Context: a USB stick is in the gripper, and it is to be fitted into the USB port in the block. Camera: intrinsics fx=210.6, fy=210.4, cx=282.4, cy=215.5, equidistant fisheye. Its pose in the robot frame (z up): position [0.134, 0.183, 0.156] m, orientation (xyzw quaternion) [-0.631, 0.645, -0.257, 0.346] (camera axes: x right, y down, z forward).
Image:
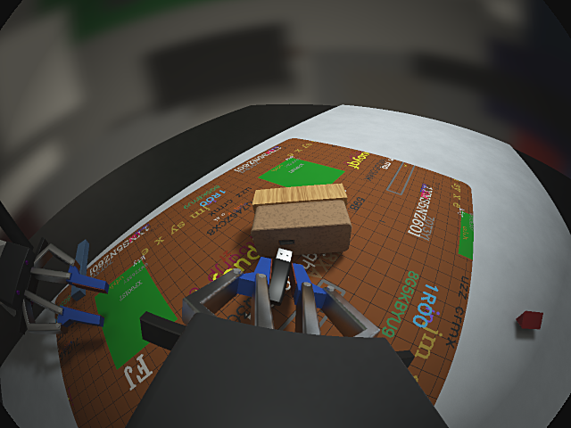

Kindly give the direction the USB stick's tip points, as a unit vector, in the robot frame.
[0.99, -0.15, -0.02]
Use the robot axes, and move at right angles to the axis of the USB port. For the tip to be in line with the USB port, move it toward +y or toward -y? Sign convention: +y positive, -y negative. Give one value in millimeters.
-1.6
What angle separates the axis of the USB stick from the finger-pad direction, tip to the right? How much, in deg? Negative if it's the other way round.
+5
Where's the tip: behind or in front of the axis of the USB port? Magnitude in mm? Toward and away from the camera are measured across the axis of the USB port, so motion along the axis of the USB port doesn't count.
Behind, 2.9 mm
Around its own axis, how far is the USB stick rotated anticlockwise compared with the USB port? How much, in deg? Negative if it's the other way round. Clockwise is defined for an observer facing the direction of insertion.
-18
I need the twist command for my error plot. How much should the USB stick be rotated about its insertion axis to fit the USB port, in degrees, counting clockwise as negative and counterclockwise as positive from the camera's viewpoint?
18°
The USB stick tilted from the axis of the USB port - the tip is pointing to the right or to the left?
Right
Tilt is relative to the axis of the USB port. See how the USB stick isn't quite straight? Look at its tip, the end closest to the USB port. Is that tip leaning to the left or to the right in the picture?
Right
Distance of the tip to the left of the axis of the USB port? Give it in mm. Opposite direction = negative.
+1.2
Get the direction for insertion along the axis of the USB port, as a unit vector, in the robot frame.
[1.00, 0.00, 0.00]
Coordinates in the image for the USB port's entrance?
(286, 242)
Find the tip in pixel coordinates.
(285, 251)
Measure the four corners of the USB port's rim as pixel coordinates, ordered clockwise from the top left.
(279, 240), (293, 239), (294, 243), (279, 244)
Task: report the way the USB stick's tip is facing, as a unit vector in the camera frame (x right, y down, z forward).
[0.19, -0.62, 0.76]
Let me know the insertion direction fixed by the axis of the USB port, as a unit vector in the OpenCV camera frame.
[0.04, -0.64, 0.77]
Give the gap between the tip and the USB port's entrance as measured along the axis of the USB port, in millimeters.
8.0 mm
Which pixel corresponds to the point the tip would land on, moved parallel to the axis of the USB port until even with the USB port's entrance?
(285, 244)
